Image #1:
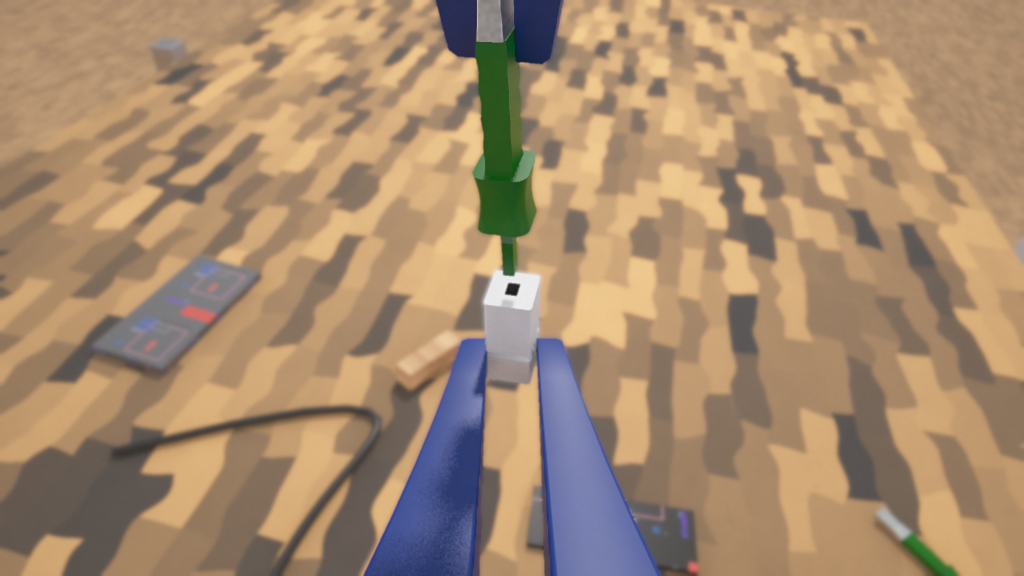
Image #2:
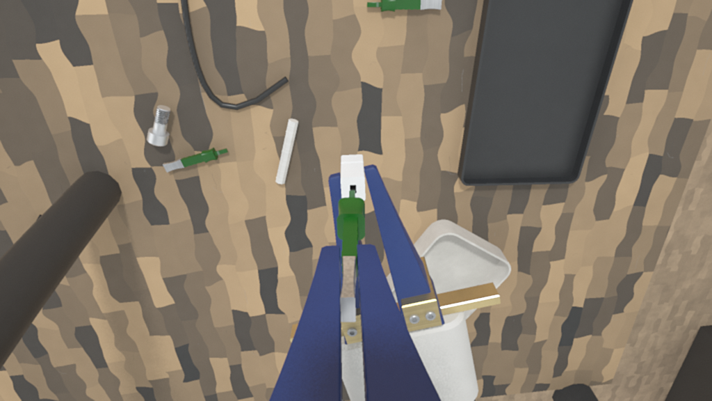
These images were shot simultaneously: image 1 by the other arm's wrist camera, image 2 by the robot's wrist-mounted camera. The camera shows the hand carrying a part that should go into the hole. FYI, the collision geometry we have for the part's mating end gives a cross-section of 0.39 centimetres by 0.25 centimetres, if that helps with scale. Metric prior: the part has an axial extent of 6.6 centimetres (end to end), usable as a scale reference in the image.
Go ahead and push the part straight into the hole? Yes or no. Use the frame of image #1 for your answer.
Yes. It's lined up and straight, so guide it straight in.
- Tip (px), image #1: x=510, y=270
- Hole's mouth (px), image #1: x=512, y=289
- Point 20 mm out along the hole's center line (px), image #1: x=511, y=208
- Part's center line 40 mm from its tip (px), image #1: x=499, y=80
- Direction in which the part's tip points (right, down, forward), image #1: [0.04, 0.77, 0.64]
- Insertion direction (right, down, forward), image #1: [0.01, 0.77, 0.64]
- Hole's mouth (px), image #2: x=353, y=189
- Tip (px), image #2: x=352, y=194
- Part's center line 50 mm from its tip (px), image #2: x=349, y=272
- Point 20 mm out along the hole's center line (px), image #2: x=353, y=213
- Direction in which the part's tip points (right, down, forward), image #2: [0.01, -0.50, 0.86]
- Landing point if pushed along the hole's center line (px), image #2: x=352, y=188
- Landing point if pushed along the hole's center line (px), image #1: x=510, y=288

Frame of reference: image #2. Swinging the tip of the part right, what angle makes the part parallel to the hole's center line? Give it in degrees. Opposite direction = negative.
-2

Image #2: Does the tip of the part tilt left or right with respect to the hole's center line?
Right
